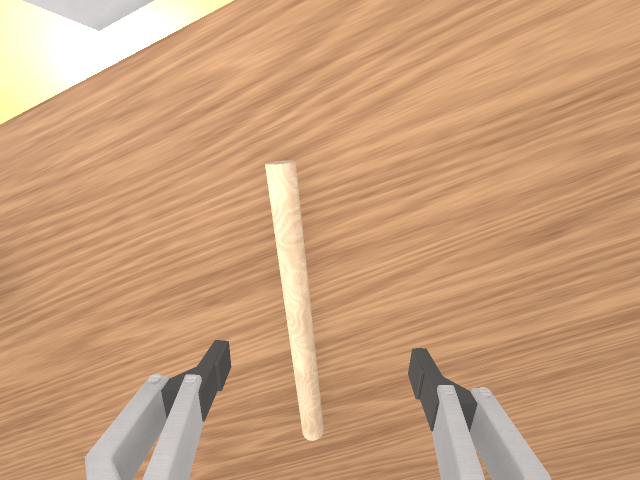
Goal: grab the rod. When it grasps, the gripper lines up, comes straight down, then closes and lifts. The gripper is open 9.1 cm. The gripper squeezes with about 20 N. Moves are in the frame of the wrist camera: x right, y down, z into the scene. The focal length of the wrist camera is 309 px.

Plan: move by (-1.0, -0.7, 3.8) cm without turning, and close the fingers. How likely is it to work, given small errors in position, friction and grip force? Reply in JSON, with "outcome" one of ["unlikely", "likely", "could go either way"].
{"outcome": "unlikely"}
